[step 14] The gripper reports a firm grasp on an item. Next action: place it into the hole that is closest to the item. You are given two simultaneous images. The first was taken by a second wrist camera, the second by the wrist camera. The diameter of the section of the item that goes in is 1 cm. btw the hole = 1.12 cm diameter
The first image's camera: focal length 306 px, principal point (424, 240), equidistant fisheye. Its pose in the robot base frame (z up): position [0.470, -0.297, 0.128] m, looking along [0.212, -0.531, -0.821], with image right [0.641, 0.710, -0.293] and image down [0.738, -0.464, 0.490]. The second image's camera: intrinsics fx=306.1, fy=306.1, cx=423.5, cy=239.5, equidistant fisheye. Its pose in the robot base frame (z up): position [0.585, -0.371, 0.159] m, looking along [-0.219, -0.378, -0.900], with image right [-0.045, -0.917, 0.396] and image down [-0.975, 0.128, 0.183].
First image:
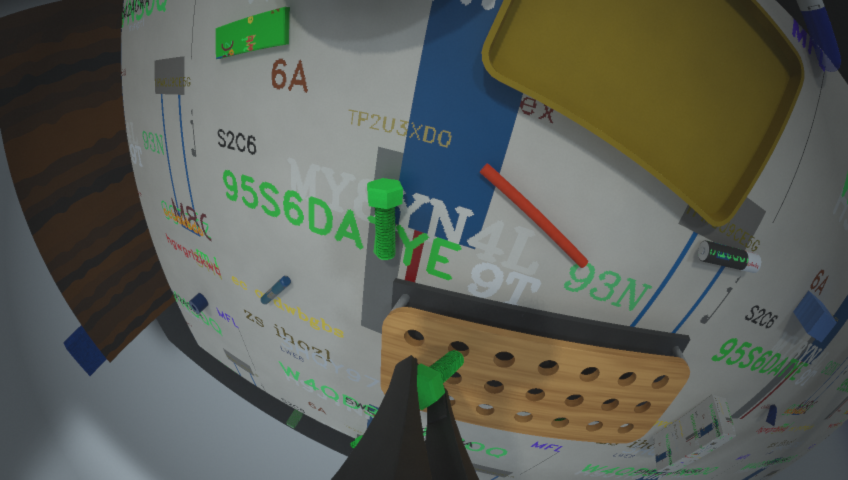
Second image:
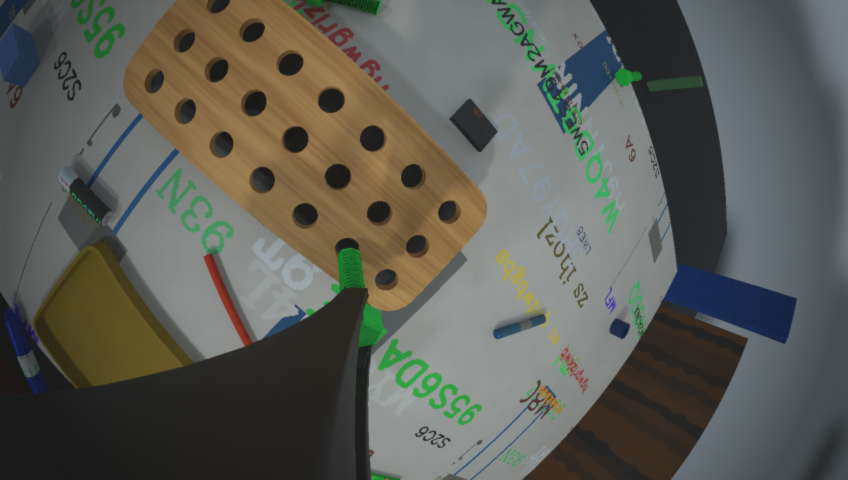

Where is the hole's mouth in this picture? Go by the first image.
(458, 349)

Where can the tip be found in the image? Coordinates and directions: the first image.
(455, 359)

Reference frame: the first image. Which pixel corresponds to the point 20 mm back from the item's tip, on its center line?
(437, 373)

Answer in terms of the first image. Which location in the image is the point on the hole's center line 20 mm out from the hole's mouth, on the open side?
(450, 376)

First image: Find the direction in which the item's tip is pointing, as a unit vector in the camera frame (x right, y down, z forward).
[0.48, 0.01, 0.88]

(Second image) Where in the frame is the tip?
(349, 255)

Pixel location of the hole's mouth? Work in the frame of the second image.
(347, 249)

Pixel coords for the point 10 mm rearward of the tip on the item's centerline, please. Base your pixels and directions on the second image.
(350, 273)

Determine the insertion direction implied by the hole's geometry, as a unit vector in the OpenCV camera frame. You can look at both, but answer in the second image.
[-0.28, -0.32, 0.91]

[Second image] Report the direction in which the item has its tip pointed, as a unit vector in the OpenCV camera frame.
[-0.24, -0.66, 0.71]

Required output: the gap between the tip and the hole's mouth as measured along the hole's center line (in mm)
7 mm

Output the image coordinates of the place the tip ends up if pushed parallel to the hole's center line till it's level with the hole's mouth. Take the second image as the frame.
(348, 249)

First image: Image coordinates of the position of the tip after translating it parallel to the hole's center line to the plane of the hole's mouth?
(458, 349)

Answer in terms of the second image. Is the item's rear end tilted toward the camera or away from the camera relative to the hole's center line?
away

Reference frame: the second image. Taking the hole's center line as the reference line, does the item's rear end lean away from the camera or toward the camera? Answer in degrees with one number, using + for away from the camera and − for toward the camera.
22.5

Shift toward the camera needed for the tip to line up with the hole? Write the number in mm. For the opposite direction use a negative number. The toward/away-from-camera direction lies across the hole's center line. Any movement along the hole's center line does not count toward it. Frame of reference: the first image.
0
